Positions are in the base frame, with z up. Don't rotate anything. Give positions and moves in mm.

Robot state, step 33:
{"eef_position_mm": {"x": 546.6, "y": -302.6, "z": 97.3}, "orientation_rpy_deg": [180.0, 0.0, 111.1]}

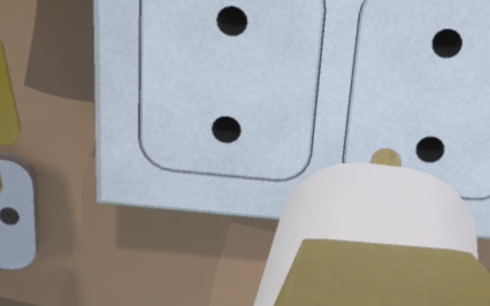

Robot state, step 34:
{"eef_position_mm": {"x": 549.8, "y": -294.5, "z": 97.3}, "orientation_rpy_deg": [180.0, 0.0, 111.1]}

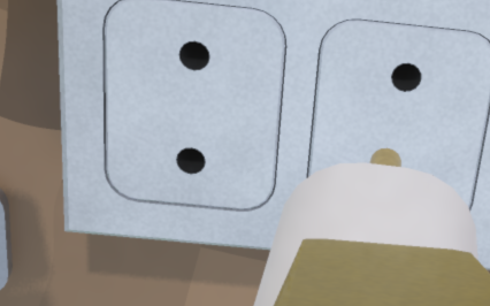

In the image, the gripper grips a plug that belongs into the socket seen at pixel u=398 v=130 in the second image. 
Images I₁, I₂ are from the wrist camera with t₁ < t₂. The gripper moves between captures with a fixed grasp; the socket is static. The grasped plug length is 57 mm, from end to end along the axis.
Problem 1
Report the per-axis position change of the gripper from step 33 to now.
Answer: {"x": 3.2, "y": 8.1, "z": 0.0}
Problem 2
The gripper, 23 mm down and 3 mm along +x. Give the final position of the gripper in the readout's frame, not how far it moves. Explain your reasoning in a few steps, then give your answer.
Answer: Now at {"x": 549.8, "y": -294.5, "z": 97.3}
Move by {"x": 3.0, "y": 0.0, "z": -23.0}
x: 549.8 + 3.0 = 552.8
y: -294.5 + 0.0 = -294.5
z: 97.3 - 23.0 = 74.3
So: {"x": 552.8, "y": -294.5, "z": 74.3}
